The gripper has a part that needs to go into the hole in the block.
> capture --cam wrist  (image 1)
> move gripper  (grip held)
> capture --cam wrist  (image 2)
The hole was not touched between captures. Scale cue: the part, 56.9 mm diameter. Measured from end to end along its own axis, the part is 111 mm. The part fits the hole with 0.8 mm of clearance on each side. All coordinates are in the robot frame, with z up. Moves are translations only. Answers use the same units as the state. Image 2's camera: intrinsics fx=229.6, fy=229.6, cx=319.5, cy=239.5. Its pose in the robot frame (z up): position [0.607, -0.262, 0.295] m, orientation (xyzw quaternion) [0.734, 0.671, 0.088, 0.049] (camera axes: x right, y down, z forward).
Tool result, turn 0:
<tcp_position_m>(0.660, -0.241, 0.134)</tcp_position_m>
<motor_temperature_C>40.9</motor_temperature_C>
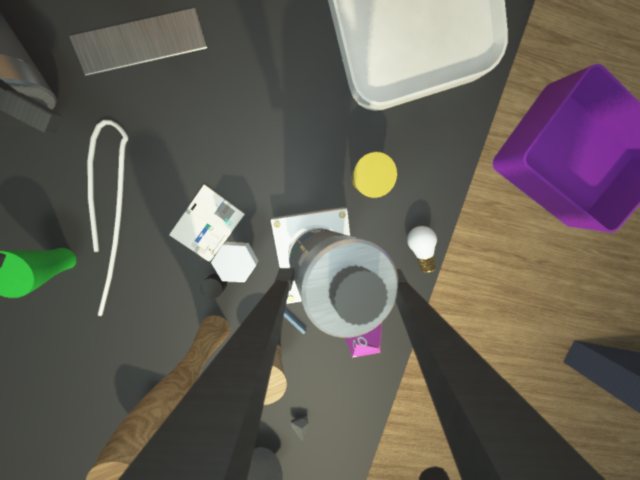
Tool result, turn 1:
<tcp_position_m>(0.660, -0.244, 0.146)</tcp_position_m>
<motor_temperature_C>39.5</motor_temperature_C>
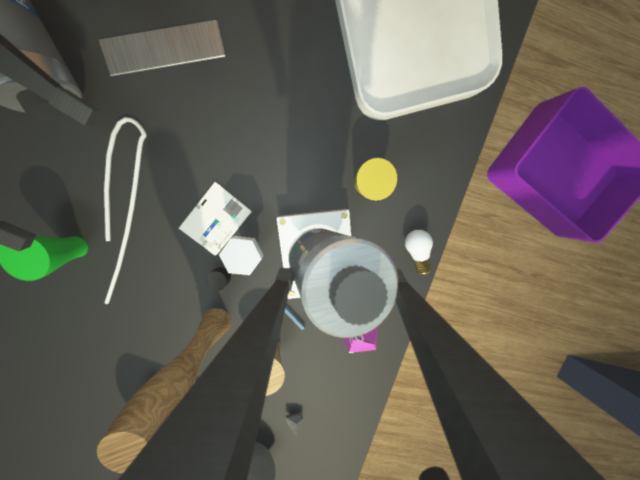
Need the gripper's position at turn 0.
(0.660, -0.241, 0.134)
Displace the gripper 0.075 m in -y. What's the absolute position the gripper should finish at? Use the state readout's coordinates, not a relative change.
(0.660, -0.319, 0.146)
